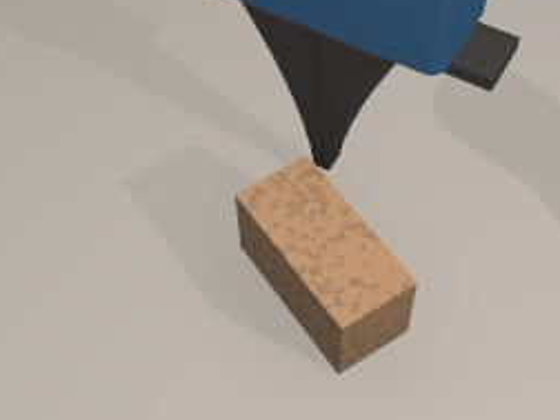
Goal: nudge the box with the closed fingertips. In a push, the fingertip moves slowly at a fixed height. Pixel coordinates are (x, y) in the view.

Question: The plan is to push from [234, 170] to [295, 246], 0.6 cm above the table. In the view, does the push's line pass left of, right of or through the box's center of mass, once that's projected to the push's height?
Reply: Through it

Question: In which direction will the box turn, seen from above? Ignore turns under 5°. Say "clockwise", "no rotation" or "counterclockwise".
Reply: no rotation
